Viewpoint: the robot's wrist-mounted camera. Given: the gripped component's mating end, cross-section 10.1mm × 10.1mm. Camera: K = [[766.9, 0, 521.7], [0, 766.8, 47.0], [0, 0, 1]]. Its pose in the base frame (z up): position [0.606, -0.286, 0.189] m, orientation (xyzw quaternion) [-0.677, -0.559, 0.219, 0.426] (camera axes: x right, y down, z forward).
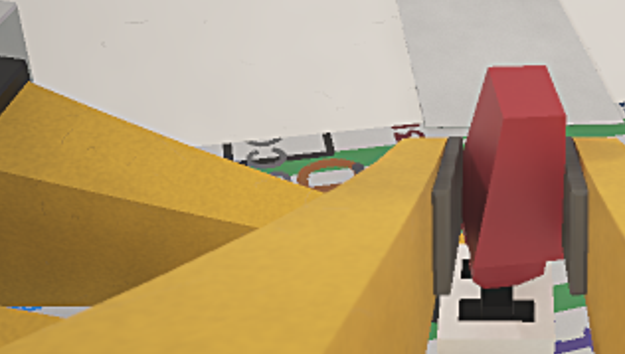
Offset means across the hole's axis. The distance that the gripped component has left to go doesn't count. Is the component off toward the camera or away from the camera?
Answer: away from the camera

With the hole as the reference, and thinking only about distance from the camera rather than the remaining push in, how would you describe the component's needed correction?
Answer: Closer to the camera

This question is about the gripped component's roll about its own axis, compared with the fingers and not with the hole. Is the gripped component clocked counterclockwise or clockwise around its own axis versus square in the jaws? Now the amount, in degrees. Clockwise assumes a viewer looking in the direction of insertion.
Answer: 12° counterclockwise

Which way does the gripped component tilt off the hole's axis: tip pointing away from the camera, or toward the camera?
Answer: toward

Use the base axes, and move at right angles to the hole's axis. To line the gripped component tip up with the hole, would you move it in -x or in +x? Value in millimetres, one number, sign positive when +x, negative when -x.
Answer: 2

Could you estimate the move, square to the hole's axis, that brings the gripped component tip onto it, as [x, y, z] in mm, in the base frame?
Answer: [1.8, -0.6, -0.1]

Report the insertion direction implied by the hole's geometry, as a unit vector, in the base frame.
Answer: [0.00, 0.15, -0.99]

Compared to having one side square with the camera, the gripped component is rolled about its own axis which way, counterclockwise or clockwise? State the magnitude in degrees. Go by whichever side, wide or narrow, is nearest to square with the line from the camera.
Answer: 18° counterclockwise

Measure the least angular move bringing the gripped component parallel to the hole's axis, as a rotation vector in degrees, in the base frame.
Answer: [5, 0, 0]

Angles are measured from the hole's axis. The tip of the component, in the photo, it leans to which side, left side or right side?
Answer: left

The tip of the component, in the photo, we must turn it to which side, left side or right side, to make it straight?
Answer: right

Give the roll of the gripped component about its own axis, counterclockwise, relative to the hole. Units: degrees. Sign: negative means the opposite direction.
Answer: 12
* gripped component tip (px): (498, 273)
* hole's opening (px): (497, 289)
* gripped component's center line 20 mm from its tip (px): (513, 172)
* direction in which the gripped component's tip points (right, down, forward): [-0.12, 0.82, 0.55]
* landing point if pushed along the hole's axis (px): (497, 278)
